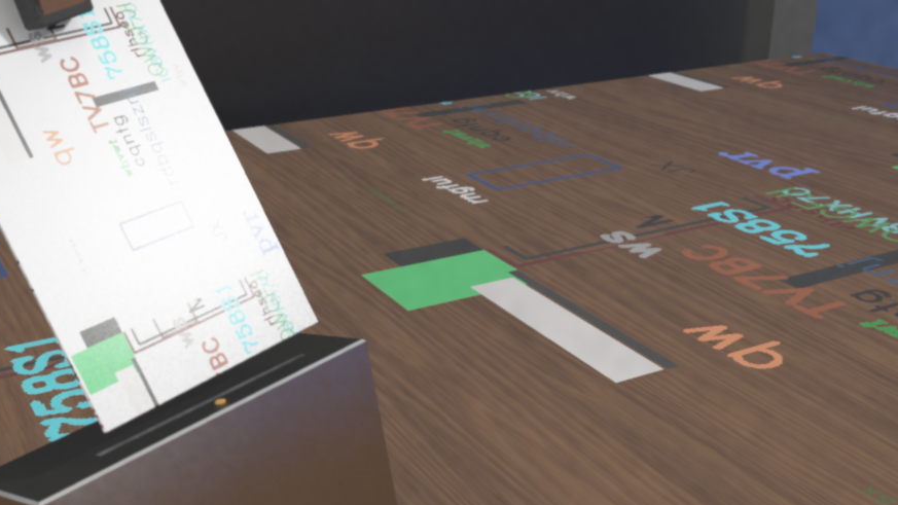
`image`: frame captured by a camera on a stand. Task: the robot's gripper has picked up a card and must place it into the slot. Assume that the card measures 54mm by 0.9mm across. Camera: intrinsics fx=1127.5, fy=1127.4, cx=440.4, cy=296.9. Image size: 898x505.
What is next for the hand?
Tilt the card's back end 13° right and 15° to the near side, pivoting on its tip. Turn it 2° counterclockwise, as seen from its back end. Move the card 3 mm left and 9 mm to the far side. Then guide it straight in.
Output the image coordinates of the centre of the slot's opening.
[209, 400]
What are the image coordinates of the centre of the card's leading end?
[220, 373]
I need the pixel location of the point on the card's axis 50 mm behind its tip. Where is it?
[104, 143]
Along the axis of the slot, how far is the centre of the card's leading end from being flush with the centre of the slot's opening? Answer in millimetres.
8 mm
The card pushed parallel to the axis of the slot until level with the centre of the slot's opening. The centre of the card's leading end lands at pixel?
[228, 410]
